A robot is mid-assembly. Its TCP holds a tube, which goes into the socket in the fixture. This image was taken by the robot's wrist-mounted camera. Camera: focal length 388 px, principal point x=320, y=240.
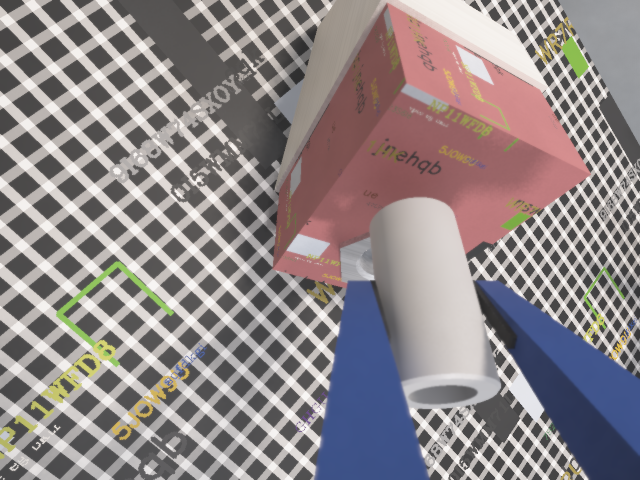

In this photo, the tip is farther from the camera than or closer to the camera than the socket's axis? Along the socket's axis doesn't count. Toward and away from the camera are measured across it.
closer

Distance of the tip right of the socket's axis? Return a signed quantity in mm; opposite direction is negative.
9.2

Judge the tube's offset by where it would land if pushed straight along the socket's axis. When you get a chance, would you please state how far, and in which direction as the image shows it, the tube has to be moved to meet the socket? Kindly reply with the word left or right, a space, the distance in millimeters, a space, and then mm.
left 9.2 mm
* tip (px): x=411, y=226
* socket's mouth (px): x=393, y=264
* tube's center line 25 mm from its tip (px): x=422, y=288
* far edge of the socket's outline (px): x=396, y=280
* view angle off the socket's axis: 57 deg
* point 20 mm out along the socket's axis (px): x=398, y=303
